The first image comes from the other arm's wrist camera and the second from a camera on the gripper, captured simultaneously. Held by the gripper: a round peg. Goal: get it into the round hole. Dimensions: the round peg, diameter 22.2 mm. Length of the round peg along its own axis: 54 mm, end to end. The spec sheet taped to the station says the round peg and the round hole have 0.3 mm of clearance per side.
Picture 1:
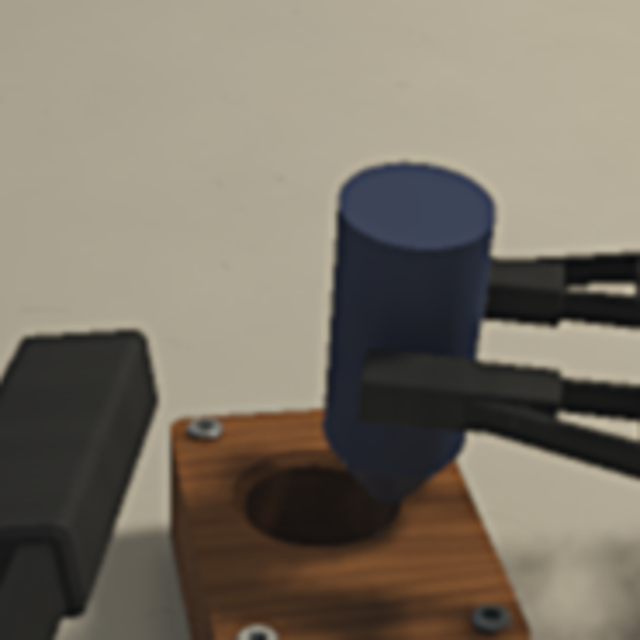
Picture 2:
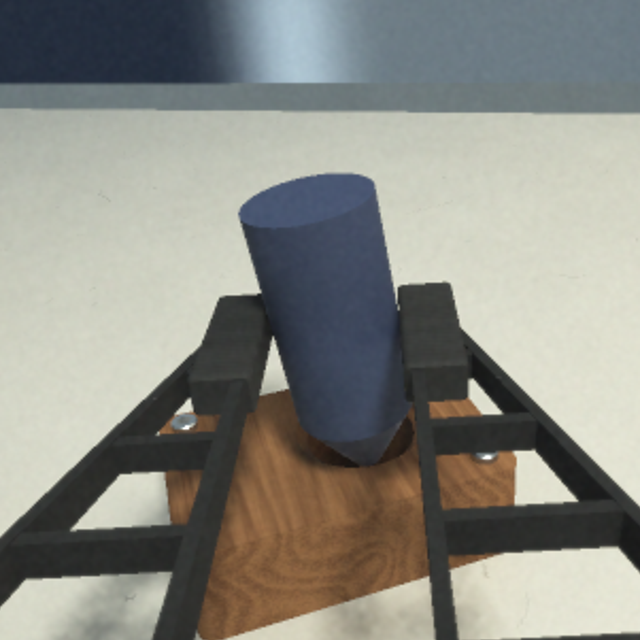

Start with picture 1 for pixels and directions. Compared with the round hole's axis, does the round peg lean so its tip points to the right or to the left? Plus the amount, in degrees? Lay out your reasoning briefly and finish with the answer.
Tip at (388, 494)
50 mm back along its center line: (415, 227)
If it were straight, that would be at (409, 207)
The difference has a component of 5.8 px to the right
At about 7.11 px/mm, that's 5.8 / 7.11 = 0.8 mm
Its tail end leans asin(0.8 / 50) = 1° that way, so its tip points to the left
Answer: 1° left
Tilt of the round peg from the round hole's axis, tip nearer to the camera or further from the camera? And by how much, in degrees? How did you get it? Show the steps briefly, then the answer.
If it were straight, the round peg would be seen about 55° from end-on
It's seen about 49° from end-on
Its tail end leans 55 - 49 = 6° nearer to the camera, so its tip points further from the camera
Answer: 6° further
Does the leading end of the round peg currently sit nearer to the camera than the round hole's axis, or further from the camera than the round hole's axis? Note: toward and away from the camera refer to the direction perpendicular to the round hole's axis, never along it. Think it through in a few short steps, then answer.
Picture 1: tip at (388, 494), round hole at (317, 496)
Picture 2: tip at (368, 457), round hole at (359, 426)
Let g be the gap along the axis, d the offset away from picture 1's camera, and s the offset to the right in picture 1
s ≈ 11.1 mm
In picture 1 it looks 0.7 mm out along the axis: 0.82 g + 0.58 d - 0.01 s = 0.7
In picture 2 it looks 1.0 mm across the axis (right is positive): 1.0 d + 0.01 s = 1.0
Solving: g = 0.4 mm, d = 0.9 mm
Answer: further
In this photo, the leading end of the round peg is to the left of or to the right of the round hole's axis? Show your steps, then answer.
Tip at (388, 494), round hole at (317, 496)
Gap along the axis ≈ 0.4 mm
Pushed straight in, it lands at (388, 496)
Its miss has a component of 70.9 px to the right
Scale that way ≈ 6.4 px/mm
Offset = 70.9 / 6.4 = 11.1 mm
Answer: right
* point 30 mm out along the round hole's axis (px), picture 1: (325, 330)
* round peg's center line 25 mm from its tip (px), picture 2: (342, 351)
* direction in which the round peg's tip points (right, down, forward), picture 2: [0.17, 0.84, 0.52]
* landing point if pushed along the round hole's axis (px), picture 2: (368, 459)
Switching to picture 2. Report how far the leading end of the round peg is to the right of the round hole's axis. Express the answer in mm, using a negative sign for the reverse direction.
1.1
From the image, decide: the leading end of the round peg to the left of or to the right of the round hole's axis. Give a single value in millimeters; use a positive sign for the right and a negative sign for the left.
1.1
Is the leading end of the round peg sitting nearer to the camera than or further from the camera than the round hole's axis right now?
nearer
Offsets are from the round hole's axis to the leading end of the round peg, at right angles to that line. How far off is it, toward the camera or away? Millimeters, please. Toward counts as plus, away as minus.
+11.1 mm
